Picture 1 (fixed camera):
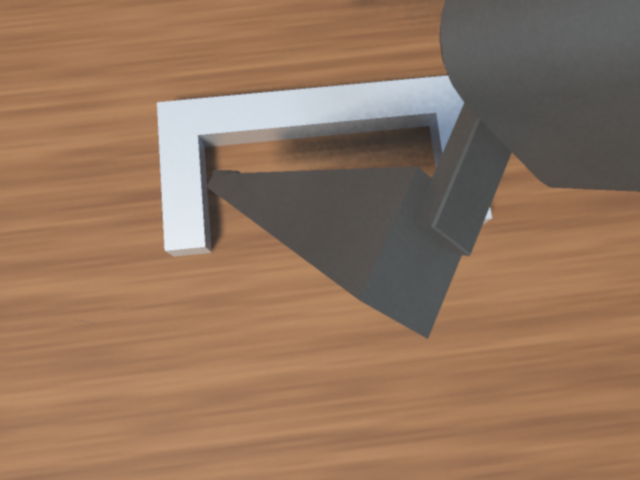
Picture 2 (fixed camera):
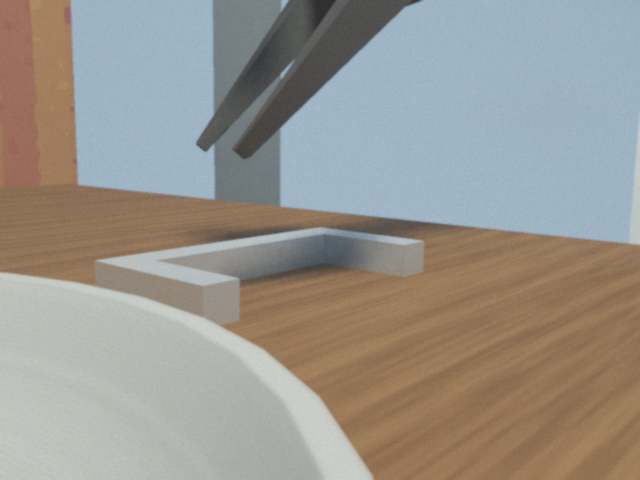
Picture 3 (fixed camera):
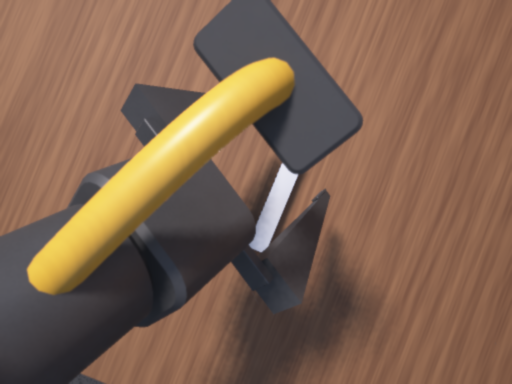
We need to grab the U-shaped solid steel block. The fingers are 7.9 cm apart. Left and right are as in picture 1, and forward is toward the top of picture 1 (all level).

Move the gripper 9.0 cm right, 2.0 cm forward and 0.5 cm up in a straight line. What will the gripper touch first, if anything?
Nothing
